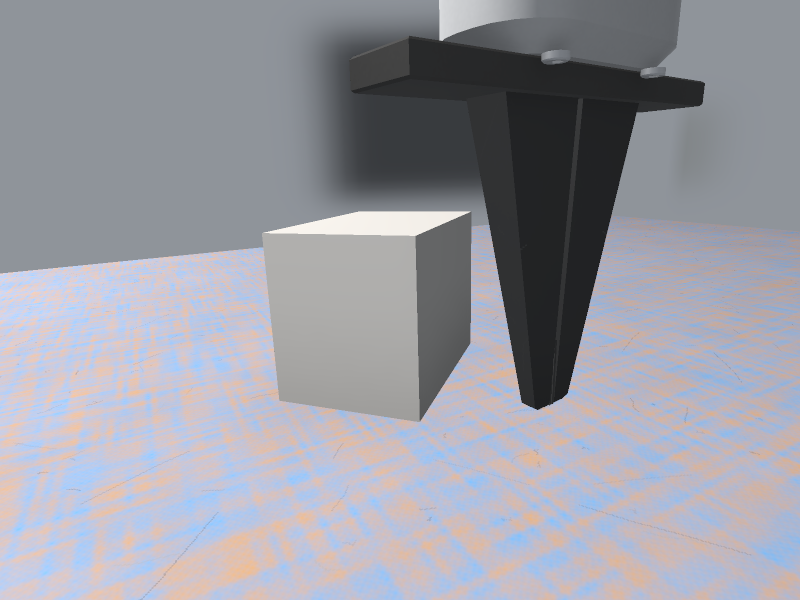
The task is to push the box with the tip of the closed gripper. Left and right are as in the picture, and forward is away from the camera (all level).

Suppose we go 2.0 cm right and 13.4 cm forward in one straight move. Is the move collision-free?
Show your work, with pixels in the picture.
Path of the gripper's tip: (544, 401) to (510, 282)
Height above the table: 1.9 cm to 1.9 cm
Nothing is in the way.
Answer: Yes.
